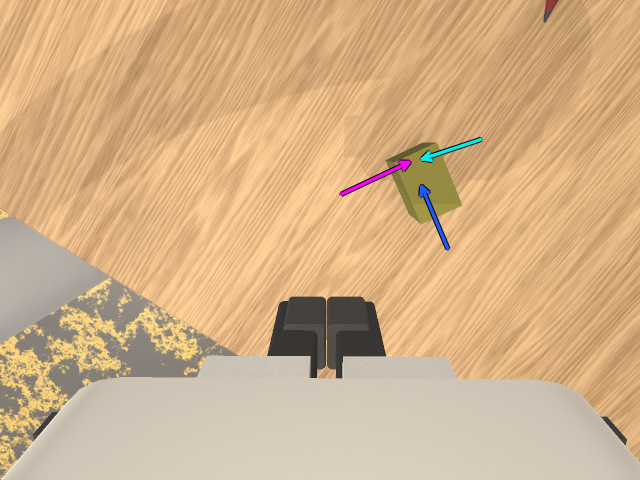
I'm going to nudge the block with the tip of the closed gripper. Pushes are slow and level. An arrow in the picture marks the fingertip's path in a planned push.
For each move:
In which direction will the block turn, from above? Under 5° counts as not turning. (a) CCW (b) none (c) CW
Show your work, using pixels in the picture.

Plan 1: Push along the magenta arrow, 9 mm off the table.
Center of mass: (421, 181)
Path: (341, 194) to (409, 162)
Looking along the push, its line passes 12 mm left of the center of mass.
Pushing on the left turns it clockwise.
Answer: c
